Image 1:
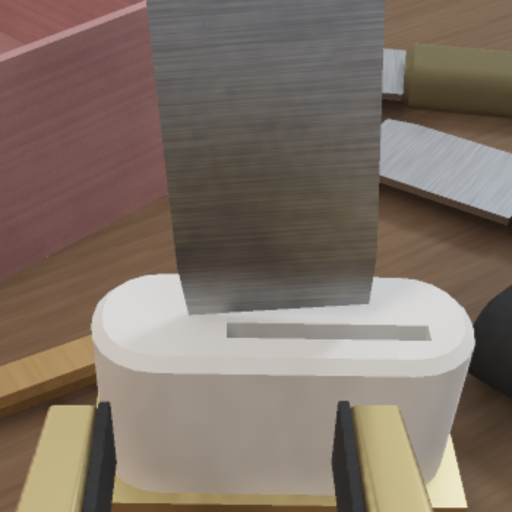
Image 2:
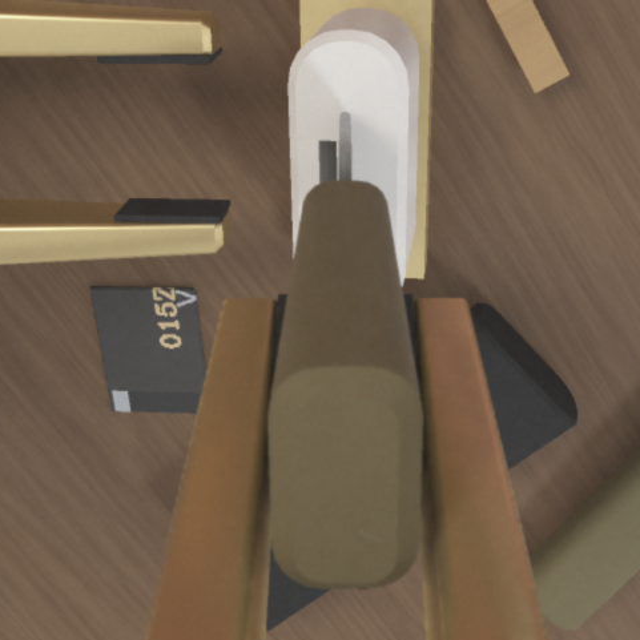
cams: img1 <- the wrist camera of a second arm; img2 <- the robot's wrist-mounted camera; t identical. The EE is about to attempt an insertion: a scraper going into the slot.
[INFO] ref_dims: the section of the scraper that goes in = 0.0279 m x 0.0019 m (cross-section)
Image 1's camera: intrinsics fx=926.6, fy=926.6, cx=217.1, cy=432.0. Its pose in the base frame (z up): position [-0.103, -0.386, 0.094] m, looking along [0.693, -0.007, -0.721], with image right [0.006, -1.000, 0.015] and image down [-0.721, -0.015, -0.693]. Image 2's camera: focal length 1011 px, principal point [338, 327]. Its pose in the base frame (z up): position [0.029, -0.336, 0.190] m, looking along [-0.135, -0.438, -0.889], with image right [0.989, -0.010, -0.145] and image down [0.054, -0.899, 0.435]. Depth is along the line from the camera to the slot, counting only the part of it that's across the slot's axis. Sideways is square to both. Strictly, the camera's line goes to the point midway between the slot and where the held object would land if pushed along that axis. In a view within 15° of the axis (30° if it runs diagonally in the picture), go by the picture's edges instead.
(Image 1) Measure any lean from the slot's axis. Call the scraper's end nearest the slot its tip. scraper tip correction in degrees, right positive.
-6
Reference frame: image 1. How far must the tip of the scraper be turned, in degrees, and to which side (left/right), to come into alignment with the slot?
6 degrees, left
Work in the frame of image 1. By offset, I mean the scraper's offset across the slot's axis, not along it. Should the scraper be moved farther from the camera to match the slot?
No
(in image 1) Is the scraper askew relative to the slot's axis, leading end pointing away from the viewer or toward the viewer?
toward
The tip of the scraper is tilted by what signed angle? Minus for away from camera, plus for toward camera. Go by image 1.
+7°
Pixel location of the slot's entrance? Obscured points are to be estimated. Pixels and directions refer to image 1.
[328, 331]
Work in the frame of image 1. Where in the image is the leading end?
[278, 308]
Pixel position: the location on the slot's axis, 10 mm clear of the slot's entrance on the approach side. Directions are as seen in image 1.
[335, 275]
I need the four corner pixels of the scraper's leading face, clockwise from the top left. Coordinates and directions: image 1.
[190, 311], [367, 300], [367, 304], [189, 315]
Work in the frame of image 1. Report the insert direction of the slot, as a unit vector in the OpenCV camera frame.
[-0.02, 0.69, 0.72]
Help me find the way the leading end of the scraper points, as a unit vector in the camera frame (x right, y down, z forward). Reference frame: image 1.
[0.08, 0.78, 0.62]
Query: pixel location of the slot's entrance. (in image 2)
[328, 215]
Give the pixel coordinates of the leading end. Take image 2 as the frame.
[345, 182]
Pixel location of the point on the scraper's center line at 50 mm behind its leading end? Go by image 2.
[345, 259]
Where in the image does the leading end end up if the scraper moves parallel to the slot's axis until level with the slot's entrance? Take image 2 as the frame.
[346, 180]
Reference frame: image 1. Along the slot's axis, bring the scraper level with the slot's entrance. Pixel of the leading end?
[277, 315]
